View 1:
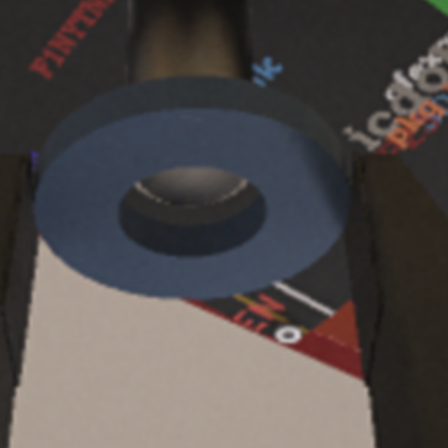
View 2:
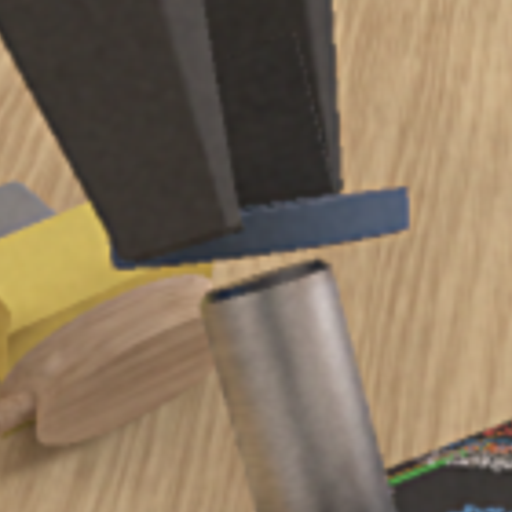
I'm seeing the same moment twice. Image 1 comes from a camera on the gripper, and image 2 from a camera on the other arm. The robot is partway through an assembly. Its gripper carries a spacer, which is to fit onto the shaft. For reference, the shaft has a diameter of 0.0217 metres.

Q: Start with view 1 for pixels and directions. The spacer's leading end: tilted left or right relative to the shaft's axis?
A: Left
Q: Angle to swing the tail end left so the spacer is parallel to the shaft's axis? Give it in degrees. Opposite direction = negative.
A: 2
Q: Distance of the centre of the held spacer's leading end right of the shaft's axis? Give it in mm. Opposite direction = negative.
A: 0.2
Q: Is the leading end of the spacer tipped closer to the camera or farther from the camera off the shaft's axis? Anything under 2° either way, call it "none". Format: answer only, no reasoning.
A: Closer
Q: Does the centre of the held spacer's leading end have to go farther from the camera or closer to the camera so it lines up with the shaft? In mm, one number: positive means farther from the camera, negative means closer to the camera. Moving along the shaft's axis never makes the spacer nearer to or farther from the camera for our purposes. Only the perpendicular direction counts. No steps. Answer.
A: 0.0
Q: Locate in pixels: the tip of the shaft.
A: [189, 162]
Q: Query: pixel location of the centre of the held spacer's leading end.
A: [191, 181]
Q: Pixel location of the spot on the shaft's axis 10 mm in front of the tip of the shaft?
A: [189, 206]
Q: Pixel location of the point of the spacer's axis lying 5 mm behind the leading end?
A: [192, 207]
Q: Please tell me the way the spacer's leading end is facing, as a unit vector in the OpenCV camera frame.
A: [-0.03, -0.80, 0.59]
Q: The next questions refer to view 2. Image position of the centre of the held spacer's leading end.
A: [255, 248]
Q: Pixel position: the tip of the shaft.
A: [261, 275]
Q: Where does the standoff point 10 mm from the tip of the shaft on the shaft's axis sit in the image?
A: [245, 215]
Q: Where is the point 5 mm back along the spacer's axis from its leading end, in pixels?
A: [252, 217]
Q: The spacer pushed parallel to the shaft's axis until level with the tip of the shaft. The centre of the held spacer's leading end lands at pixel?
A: [262, 275]
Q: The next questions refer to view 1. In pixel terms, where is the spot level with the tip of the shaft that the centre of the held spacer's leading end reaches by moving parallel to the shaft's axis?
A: [191, 162]
